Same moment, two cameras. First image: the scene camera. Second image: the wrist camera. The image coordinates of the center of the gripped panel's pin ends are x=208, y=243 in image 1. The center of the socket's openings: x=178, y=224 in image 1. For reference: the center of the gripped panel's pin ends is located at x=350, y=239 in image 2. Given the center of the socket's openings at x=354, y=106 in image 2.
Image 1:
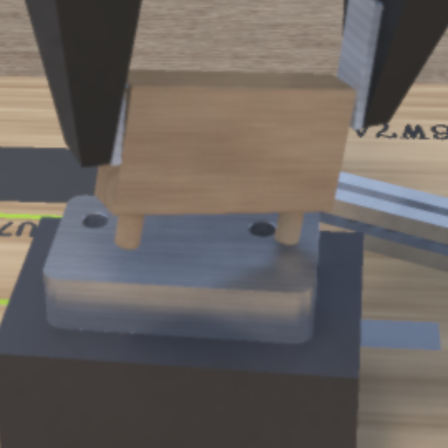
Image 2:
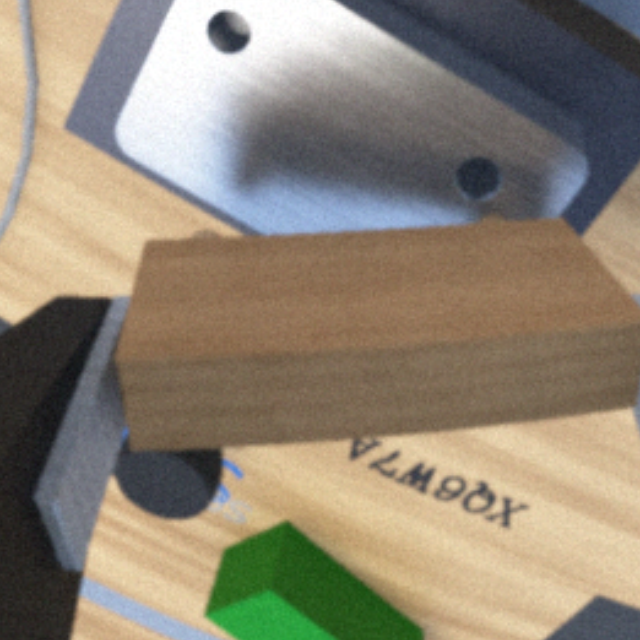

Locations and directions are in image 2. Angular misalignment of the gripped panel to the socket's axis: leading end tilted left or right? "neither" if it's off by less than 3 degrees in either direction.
Left

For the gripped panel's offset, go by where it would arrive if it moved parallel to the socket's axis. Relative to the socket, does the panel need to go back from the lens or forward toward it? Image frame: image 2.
Forward toward the lens, 17.5 mm.

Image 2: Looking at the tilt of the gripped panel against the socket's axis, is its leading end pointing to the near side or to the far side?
Far side

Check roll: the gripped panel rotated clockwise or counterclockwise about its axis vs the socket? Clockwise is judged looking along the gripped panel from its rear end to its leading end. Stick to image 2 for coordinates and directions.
Counterclockwise

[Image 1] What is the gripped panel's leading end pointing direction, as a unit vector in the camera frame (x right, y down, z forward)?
[-0.14, 0.94, 0.32]

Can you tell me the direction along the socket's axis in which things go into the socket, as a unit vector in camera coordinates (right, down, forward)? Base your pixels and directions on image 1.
[0.05, 0.87, 0.49]

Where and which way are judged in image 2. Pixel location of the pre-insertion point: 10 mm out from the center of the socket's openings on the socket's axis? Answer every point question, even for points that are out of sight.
x=345, y=133

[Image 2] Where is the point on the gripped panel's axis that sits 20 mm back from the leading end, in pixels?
x=369, y=304

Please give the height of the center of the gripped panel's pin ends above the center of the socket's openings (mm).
5.6

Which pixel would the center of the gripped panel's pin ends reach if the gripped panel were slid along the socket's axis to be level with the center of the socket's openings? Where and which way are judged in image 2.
x=355, y=221

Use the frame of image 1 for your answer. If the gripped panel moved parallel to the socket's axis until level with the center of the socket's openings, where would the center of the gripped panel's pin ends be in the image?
x=208, y=263
